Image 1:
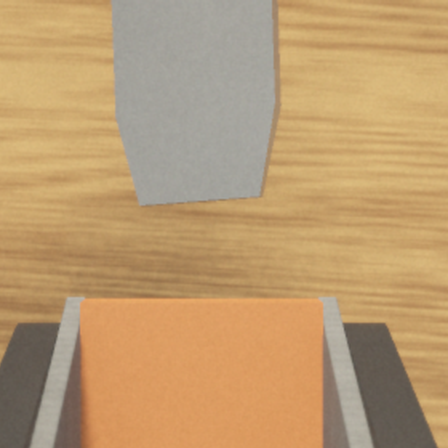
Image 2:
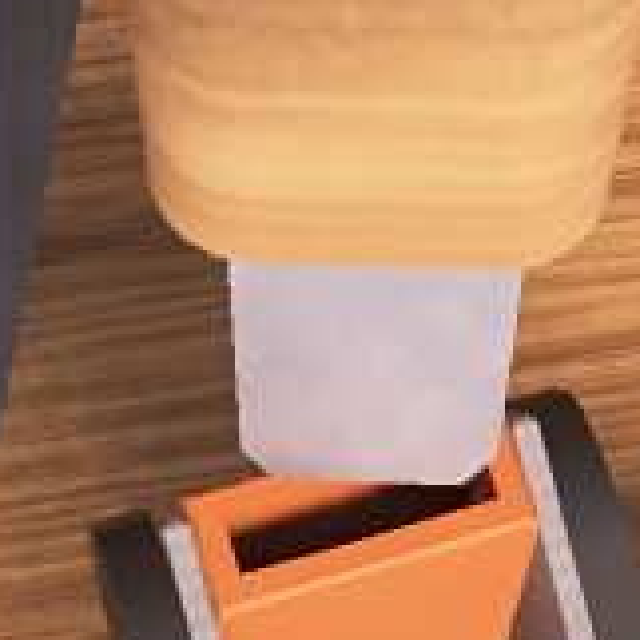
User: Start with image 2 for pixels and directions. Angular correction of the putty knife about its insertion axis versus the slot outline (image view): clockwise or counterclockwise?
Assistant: counterclockwise
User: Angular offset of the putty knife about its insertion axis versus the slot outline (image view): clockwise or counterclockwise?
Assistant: clockwise
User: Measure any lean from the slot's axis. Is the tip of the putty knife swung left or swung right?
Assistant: It's swung right.
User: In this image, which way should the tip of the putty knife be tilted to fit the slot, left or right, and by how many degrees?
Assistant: Left, 2 degrees
